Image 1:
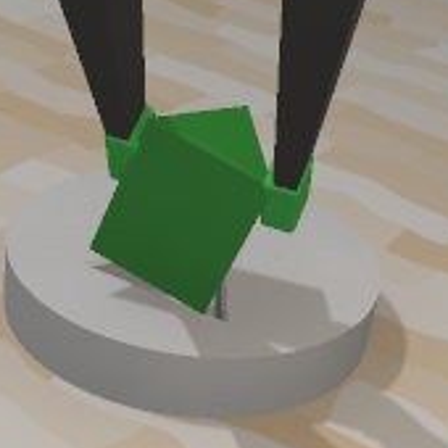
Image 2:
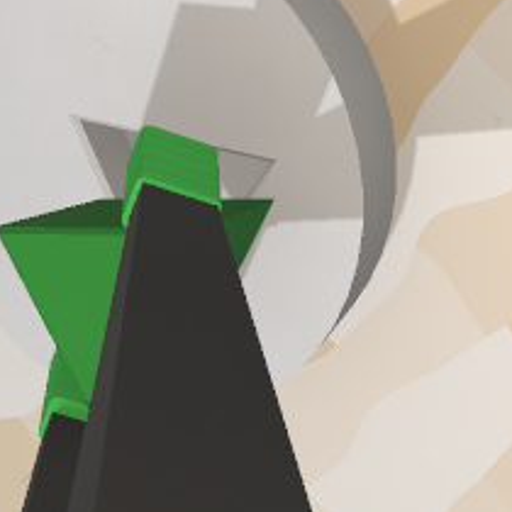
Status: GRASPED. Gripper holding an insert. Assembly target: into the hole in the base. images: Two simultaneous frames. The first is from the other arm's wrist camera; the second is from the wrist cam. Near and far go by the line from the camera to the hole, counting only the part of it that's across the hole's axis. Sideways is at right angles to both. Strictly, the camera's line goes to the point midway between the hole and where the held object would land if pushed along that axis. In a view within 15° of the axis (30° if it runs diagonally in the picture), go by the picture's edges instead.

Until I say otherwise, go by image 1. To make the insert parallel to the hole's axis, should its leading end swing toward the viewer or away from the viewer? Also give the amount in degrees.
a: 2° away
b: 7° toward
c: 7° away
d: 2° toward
b
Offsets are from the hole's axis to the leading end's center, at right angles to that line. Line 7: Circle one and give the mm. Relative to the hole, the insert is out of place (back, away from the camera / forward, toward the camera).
Forward, toward the camera, 8 mm
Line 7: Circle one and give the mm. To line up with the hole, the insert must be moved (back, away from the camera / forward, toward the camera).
Back, away from the camera, 8 mm
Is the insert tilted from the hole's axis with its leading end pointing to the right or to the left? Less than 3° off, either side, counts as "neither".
left
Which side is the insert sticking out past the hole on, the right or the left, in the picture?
left
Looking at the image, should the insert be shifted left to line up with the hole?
No
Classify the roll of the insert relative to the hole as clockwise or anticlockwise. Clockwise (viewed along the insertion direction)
anticlockwise
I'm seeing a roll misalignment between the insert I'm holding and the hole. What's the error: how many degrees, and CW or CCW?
11° CCW
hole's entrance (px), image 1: [177, 272]
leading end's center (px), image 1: [158, 265]
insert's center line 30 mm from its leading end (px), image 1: [211, 161]
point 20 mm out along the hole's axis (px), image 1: [187, 195]
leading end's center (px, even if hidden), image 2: [189, 252]
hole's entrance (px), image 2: [165, 200]
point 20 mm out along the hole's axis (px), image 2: [99, 245]
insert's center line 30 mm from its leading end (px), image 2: [116, 286]
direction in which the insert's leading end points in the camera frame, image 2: [0.36, 0.08, 0.93]
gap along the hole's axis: 6 mm
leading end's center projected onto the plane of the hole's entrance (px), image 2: [206, 238]
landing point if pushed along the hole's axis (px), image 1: [155, 287]
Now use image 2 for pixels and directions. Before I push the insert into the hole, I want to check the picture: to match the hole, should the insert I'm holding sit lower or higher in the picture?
higher
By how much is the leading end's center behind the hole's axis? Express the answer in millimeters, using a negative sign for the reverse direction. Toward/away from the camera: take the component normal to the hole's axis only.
-2
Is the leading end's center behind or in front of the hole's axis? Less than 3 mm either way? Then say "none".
none
